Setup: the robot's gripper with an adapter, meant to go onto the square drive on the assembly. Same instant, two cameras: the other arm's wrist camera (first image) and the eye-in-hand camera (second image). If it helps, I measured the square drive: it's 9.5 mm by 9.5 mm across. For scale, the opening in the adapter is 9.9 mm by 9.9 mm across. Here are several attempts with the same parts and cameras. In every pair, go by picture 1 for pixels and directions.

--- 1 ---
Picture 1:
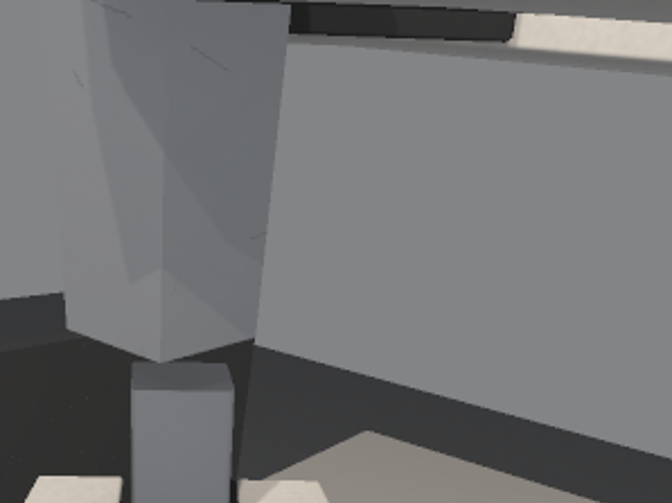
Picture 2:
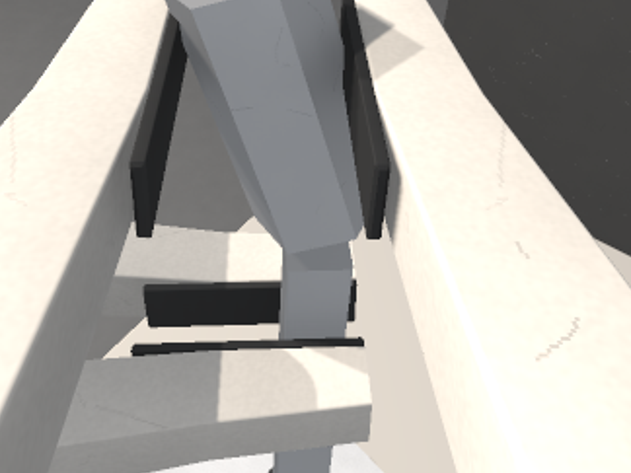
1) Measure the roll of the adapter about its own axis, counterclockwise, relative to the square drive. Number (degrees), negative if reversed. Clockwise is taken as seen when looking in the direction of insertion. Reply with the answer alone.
-2.3
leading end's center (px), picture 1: [163, 308]
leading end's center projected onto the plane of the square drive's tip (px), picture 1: [163, 375]
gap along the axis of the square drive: 6.3 mm

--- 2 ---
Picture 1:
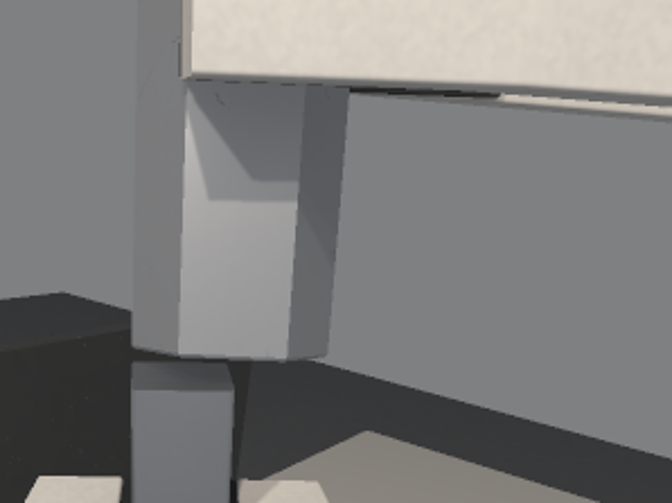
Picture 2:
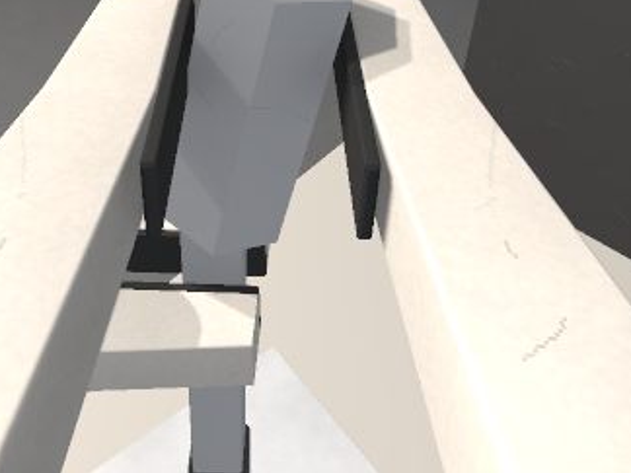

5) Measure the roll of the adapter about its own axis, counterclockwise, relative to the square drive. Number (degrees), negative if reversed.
26.0
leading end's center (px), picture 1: [229, 353]
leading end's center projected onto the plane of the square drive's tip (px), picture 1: [229, 370]
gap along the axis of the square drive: 1.7 mm

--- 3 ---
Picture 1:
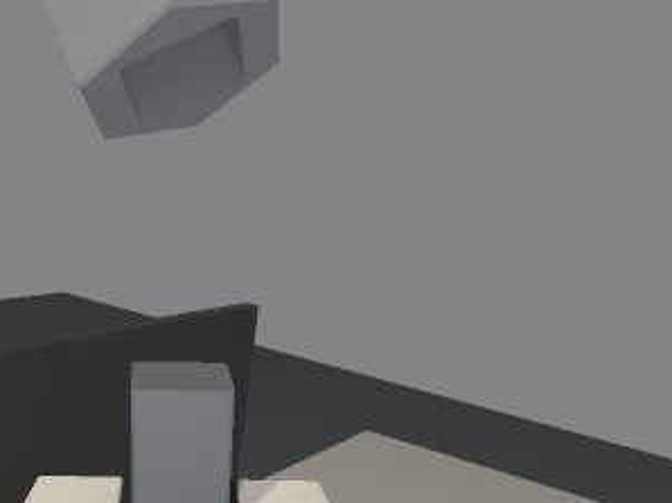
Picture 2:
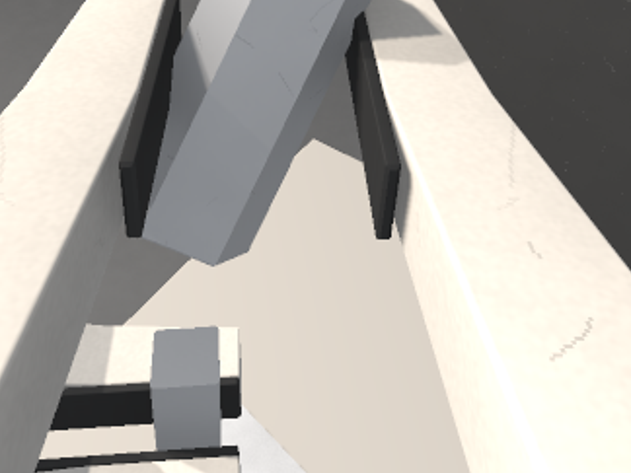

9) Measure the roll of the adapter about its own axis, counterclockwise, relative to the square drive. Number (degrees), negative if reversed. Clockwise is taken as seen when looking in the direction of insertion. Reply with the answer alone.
-4.5
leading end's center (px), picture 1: [185, 75]
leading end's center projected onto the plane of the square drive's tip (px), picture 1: [181, 376]
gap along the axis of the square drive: 25.1 mm
